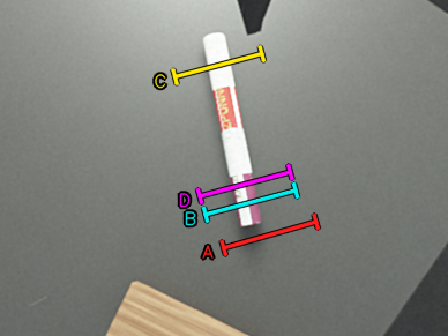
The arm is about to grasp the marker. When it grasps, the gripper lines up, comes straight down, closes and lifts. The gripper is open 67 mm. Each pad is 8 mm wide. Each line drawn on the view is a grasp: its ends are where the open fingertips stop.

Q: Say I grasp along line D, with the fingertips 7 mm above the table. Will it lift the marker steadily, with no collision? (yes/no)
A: yes
